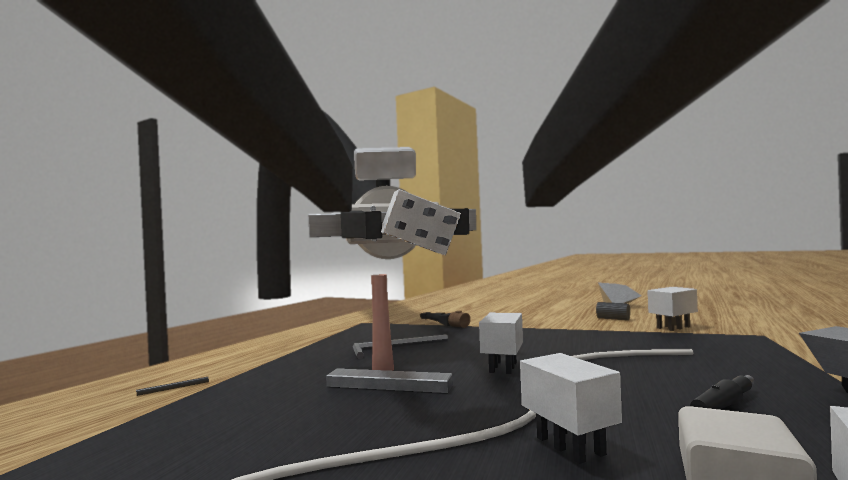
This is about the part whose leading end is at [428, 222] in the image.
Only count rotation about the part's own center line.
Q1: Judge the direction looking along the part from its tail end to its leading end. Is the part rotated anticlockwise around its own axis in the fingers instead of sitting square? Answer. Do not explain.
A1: Yes
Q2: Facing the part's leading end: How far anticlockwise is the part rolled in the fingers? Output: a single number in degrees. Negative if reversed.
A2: -23
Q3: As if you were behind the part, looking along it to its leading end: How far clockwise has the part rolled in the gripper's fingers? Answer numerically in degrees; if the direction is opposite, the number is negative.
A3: -23
